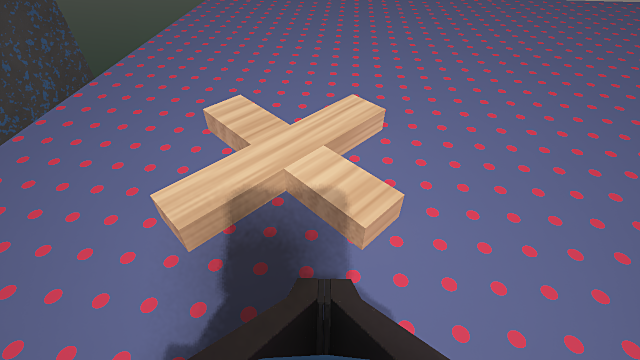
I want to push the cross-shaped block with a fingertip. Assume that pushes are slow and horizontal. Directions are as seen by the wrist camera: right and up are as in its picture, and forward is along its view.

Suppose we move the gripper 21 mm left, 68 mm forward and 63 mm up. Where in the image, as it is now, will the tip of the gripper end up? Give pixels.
(287, 155)

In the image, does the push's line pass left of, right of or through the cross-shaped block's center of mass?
Through it

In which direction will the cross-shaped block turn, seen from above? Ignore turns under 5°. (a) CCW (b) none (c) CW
b
